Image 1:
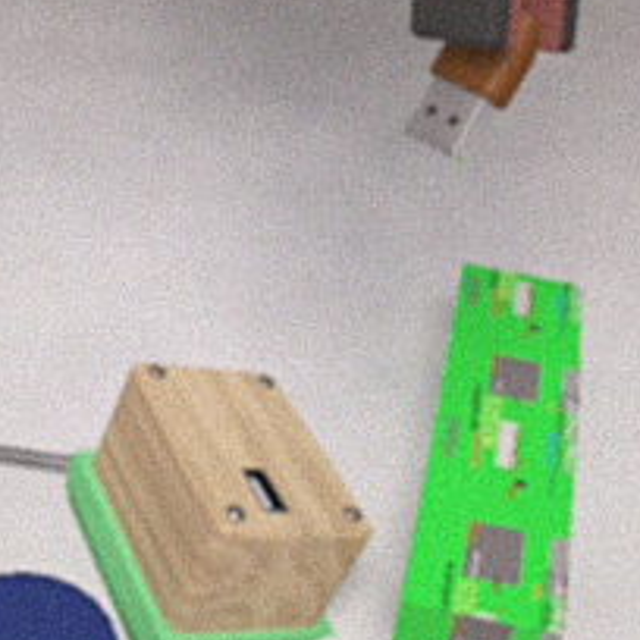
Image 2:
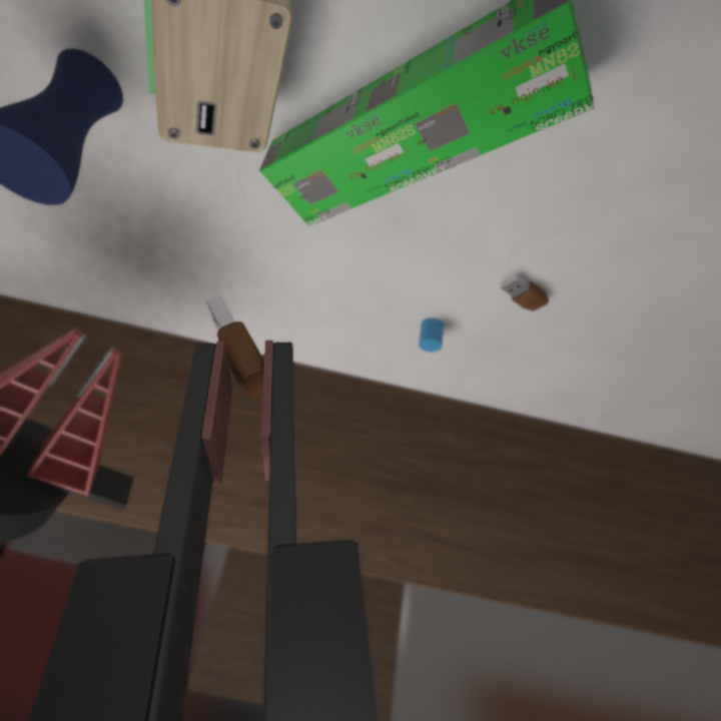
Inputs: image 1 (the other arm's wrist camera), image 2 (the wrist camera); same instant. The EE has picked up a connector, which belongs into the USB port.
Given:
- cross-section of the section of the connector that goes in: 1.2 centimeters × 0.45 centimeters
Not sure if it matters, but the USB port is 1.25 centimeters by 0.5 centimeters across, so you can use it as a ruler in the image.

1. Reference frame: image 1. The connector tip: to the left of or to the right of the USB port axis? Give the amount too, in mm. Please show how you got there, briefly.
Tip at (432, 146), USB port at (265, 490)
Gap along the axis ≈ 83.3 mm
Pushed straight in, it lands at (250, 490)
Its miss has a component of 12.9 px to the left
Scale that way ≈ 4.7 px/mm
Offset = 12.9 / 4.7 = 2.7 mm
Final answer: 2.7 mm left
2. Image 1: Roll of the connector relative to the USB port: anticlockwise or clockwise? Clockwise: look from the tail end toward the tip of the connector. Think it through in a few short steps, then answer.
Across its tip, its midline runs from (408, 134) to (457, 159)
Matched to the USB port, that would run from (412, 137) to (453, 156)
So it's rolled about 13° anticlockwise
Final answer: Anticlockwise
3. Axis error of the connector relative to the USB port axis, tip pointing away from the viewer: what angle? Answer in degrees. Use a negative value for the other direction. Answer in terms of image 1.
-20
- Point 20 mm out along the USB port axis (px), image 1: (303, 418)
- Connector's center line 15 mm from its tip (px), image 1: (473, 77)
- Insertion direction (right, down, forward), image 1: [-0.39, 0.73, 0.56]
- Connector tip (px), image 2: (217, 310)
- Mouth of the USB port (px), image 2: (206, 119)
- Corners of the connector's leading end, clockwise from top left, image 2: (206, 300), (220, 295), (228, 320), (214, 325)
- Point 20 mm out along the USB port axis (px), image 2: (211, 158)
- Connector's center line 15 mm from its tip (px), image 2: (237, 347)
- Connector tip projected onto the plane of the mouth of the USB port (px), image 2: (195, 117)
